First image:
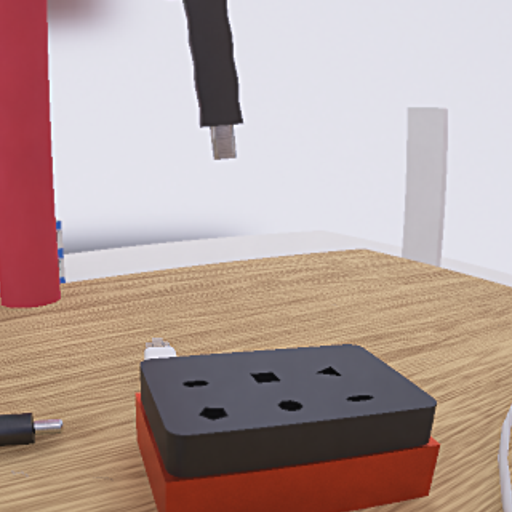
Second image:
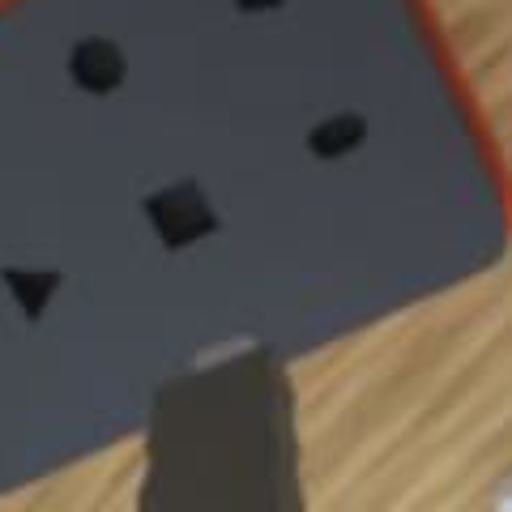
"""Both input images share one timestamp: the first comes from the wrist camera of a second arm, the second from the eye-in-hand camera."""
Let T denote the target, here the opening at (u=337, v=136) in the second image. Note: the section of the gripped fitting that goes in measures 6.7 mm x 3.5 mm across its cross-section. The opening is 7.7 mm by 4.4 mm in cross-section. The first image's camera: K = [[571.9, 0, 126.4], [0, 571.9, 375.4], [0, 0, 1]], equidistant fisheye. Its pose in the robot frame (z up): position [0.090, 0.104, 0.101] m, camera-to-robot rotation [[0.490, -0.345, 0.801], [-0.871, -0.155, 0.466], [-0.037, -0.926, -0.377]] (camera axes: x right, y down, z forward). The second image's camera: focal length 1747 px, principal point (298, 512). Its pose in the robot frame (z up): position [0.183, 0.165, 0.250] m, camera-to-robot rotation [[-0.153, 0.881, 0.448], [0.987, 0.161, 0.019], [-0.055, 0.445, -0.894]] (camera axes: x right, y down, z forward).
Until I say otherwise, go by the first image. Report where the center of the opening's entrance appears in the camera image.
(195, 383)
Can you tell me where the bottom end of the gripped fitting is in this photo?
(225, 158)
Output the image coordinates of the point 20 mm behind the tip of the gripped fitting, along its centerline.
(217, 89)
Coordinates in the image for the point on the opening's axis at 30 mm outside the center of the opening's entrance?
(196, 287)
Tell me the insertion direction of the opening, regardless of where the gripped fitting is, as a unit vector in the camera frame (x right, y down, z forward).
[0.04, 0.93, 0.38]
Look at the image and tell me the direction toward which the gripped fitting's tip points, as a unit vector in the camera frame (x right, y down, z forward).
[0.14, 0.91, 0.40]
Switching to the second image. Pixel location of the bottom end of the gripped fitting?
(226, 360)
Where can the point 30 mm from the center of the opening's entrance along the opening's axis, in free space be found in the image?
(327, 204)
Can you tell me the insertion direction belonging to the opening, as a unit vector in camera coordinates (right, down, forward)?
[0.06, -0.45, 0.89]
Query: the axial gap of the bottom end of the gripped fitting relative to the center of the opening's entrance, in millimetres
67.2
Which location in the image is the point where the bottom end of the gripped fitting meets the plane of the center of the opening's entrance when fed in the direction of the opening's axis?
(275, 166)
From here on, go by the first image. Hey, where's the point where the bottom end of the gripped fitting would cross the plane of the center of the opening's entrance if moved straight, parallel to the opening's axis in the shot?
(223, 381)
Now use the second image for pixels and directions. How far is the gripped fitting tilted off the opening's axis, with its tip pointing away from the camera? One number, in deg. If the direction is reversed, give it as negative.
+4
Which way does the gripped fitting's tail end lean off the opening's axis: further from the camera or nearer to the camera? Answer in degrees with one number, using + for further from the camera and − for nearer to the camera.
-4
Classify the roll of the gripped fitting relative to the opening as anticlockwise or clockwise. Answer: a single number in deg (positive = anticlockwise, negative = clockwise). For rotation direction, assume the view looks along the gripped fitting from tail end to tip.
-6
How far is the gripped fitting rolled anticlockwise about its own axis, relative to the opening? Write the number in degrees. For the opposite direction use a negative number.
-6
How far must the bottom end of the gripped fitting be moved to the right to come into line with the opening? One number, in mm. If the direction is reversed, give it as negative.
+7.0
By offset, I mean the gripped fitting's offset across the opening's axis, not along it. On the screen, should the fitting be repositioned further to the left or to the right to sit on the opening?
It should be repositioned further to the right.
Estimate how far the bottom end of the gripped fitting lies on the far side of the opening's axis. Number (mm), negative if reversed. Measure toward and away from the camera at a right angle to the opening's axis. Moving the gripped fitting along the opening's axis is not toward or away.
+5.5
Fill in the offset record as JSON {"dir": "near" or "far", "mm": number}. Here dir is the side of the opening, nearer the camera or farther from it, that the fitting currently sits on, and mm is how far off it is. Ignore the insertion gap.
{"dir": "far", "mm": 5.5}
